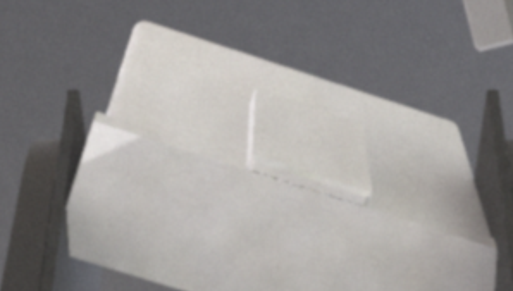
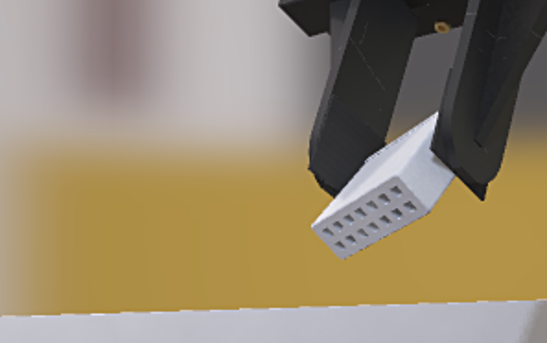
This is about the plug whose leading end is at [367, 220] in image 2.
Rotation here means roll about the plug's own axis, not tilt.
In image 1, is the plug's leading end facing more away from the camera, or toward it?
away
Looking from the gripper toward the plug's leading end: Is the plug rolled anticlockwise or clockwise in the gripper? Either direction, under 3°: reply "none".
clockwise
